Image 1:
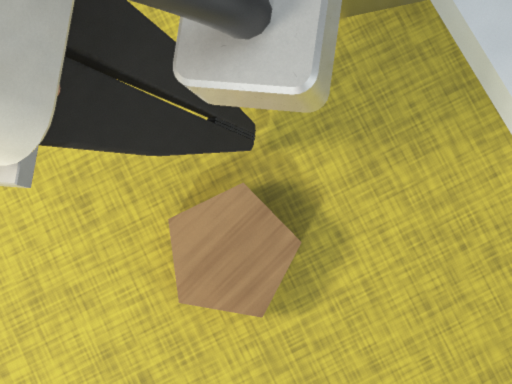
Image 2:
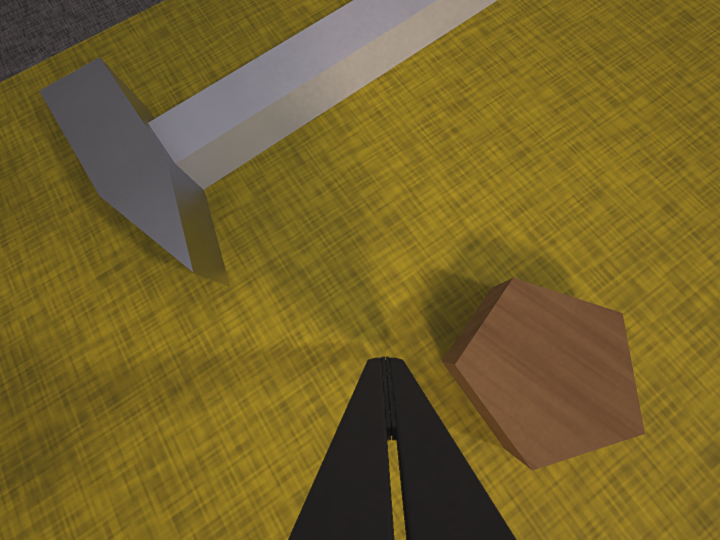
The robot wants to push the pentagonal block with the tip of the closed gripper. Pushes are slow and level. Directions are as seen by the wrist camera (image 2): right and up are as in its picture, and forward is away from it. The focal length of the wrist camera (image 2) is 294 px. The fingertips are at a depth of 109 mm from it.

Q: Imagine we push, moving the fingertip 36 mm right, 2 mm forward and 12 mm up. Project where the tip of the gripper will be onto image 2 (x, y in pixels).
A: (480, 327)

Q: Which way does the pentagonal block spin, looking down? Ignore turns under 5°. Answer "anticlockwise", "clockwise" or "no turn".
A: clockwise

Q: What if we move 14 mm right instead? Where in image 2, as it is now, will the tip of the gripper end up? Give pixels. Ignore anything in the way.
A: (421, 362)

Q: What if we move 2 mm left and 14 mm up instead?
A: (379, 323)

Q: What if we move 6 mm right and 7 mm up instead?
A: (401, 341)

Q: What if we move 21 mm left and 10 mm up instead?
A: (328, 334)

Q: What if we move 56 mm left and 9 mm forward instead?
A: (242, 355)
